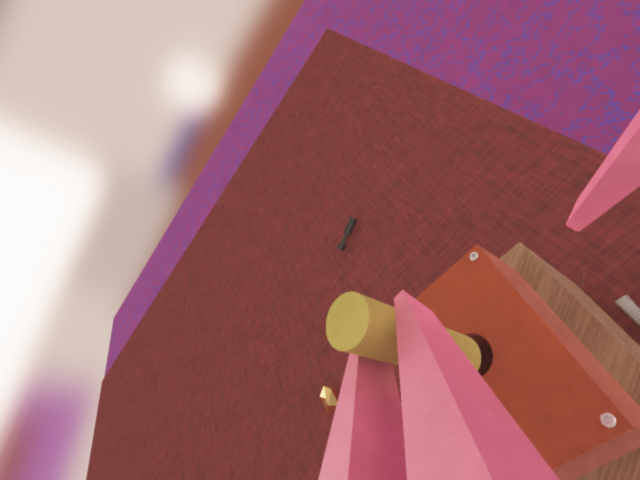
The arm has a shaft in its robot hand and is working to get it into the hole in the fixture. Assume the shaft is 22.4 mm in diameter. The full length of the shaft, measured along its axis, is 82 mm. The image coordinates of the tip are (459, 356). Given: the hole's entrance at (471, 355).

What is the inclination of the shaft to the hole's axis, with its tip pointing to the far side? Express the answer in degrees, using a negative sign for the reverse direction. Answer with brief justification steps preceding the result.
If it were straight, the shaft would be seen about 31° from end-on
It's seen about 30° from end-on
Its back end leans 31 - 30 = 1° to the near side, so its tip points to the far side
Final answer: 1
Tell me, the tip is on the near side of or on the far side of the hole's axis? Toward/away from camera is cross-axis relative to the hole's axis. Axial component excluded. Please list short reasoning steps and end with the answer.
Tip at (459, 356), hole at (471, 355)
Gap along the axis ≈ 15.2 mm
Pushed straight in, it lands at (475, 361)
Its miss has a component of 5.4 px to the near side
Scale that way ≈ 1.82 px/mm
Offset = 5.4 / 1.82 = 3.0 mm
Final answer: Near side
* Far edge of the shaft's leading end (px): (440, 350)
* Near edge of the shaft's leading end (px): (480, 363)
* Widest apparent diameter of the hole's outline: 46 px
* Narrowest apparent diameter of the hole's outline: 41 px
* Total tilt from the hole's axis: 2°
